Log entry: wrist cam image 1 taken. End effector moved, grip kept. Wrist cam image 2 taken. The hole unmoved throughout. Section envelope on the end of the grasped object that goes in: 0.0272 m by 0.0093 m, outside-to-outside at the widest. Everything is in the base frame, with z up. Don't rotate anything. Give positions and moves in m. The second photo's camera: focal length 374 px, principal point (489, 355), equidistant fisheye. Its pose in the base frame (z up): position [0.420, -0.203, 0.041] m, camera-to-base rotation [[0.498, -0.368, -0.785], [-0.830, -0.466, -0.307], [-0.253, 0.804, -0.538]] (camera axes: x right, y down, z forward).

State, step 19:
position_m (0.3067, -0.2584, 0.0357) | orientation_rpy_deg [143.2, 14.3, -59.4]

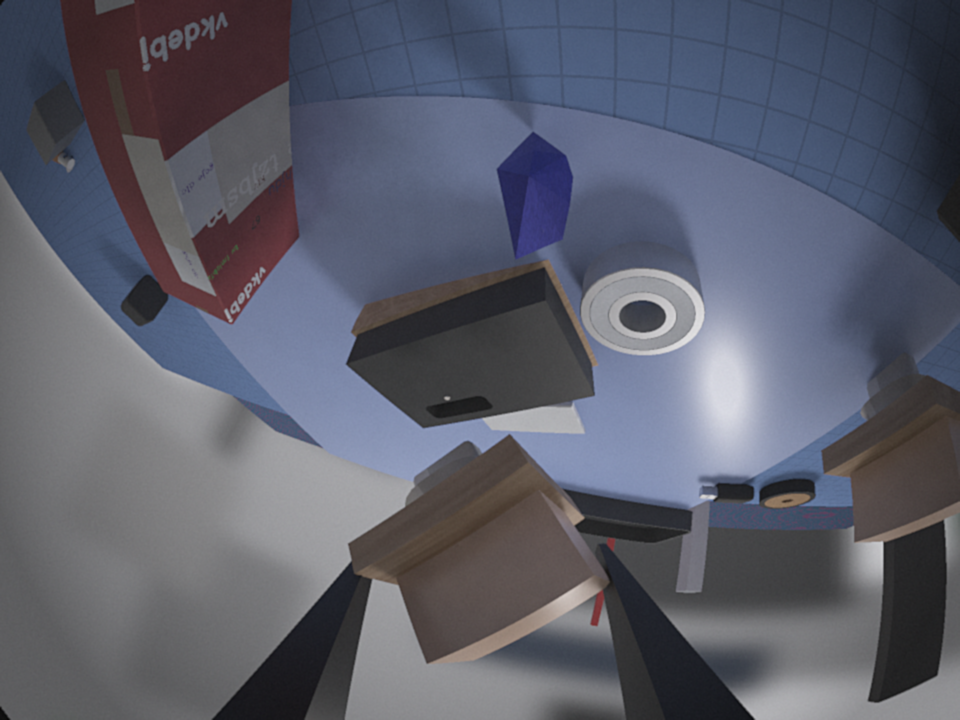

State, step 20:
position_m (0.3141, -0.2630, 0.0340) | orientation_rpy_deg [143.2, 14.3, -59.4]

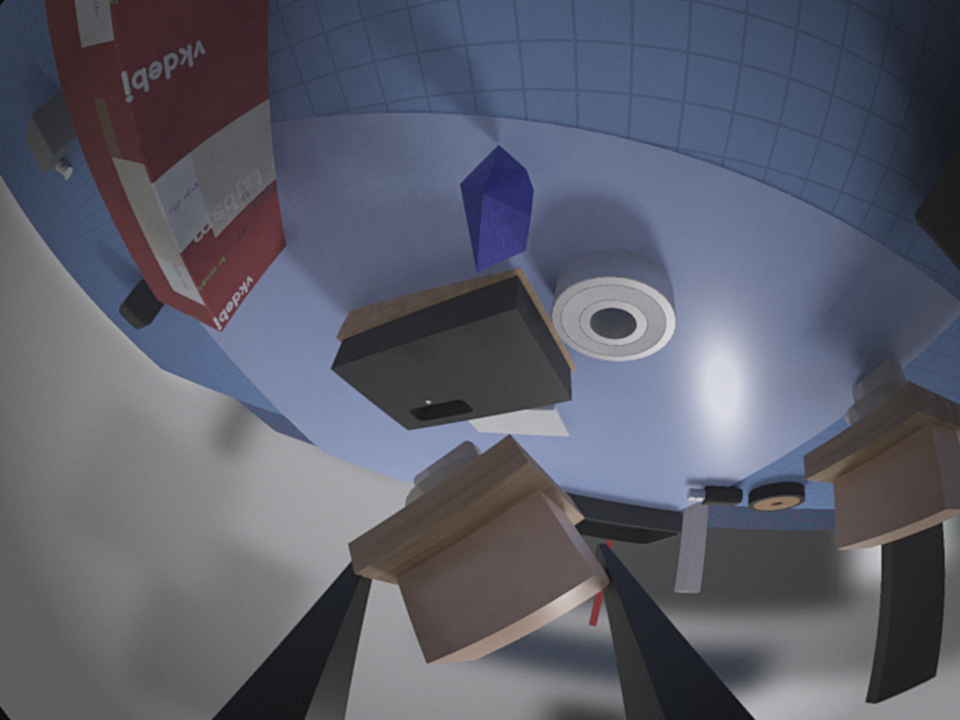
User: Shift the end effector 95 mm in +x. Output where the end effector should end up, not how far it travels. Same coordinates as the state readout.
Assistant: (0.4091, -0.2630, 0.0340)
